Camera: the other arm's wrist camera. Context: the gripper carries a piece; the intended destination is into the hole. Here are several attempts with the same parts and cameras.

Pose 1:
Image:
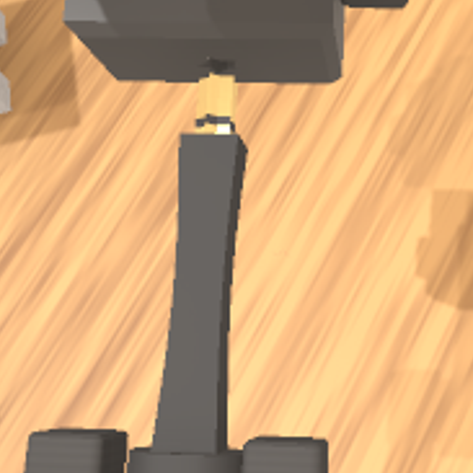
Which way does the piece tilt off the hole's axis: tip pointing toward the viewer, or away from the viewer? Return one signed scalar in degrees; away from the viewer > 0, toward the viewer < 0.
0
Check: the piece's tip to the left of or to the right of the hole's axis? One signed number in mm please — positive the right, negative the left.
0.0
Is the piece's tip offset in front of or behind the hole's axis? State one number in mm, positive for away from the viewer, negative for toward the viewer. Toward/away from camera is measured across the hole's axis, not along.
0.0
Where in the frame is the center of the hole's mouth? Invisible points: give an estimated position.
[220, 65]
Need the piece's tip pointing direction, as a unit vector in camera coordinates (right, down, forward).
[0.03, -0.96, 0.28]

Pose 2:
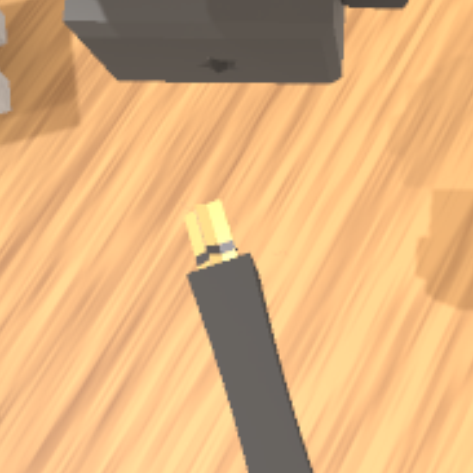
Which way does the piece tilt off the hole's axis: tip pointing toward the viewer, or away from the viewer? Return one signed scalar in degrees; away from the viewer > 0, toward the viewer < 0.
14
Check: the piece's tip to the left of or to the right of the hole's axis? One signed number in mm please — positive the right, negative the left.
-0.5
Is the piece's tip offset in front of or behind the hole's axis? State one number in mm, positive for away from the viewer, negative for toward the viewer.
-4.0
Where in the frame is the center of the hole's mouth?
[220, 65]
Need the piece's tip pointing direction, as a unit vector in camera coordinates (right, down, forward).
[-0.32, -0.84, 0.43]

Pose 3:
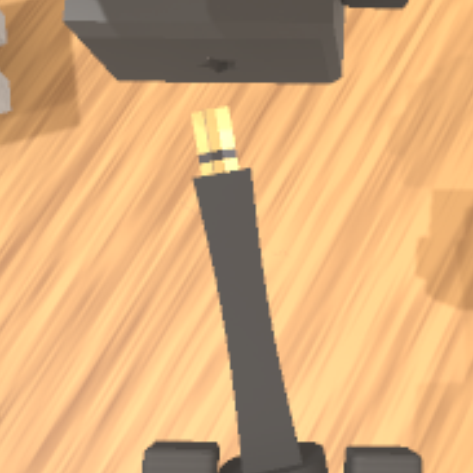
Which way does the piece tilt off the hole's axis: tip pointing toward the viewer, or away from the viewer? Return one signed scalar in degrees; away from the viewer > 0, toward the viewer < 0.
-11
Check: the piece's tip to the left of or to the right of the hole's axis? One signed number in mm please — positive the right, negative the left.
-0.7
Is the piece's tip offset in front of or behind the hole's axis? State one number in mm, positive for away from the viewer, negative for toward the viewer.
0.9
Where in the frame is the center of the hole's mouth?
[220, 65]
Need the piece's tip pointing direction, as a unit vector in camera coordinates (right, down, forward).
[-0.18, -0.98, 0.05]
